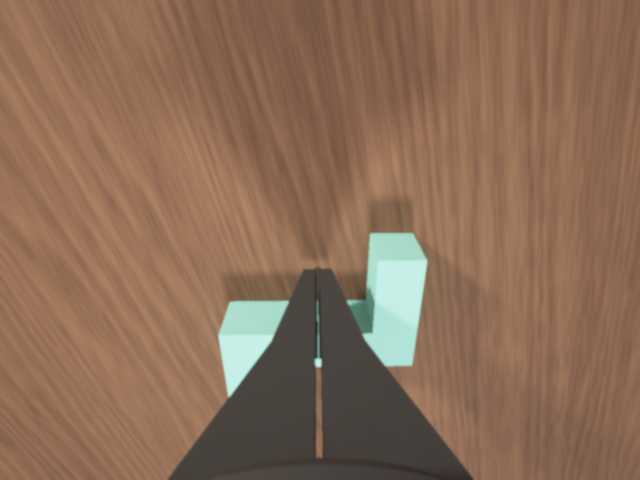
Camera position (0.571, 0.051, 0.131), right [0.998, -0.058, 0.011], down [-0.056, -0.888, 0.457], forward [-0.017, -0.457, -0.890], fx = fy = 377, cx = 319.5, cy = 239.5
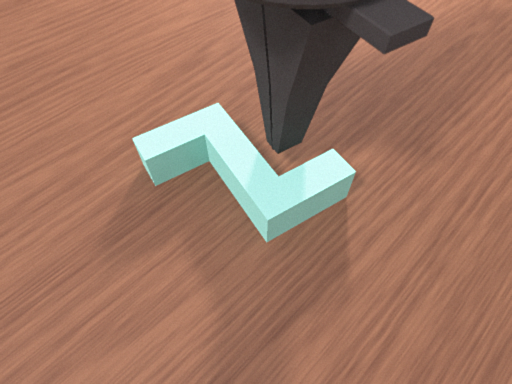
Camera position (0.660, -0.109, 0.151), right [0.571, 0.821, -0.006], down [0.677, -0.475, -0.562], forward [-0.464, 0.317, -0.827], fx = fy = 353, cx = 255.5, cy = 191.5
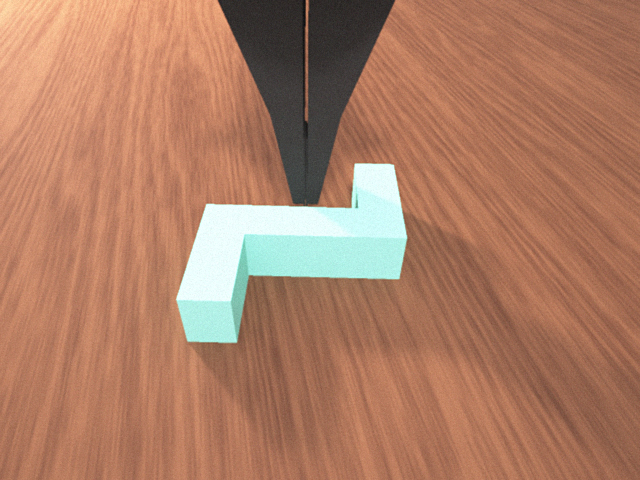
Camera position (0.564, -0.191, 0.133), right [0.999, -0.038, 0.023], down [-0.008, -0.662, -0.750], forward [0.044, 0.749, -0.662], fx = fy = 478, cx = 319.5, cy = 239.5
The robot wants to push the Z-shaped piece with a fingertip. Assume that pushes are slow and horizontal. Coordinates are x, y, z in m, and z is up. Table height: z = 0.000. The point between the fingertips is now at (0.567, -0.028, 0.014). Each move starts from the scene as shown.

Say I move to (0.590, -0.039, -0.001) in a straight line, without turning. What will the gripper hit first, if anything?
The Z-shaped piece

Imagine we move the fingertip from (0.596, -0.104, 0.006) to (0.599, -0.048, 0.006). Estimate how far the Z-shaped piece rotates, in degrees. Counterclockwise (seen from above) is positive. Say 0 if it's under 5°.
23

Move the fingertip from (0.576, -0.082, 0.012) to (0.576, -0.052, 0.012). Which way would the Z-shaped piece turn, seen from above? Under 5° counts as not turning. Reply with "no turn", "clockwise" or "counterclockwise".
counterclockwise
